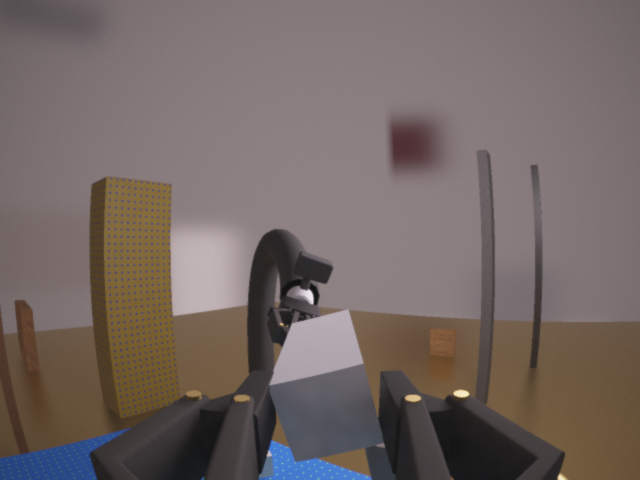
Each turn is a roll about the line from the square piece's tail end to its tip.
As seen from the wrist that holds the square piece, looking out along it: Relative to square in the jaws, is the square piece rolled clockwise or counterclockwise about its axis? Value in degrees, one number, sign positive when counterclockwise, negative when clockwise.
14.8

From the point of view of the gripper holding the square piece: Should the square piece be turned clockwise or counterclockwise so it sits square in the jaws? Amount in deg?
14.8° clockwise
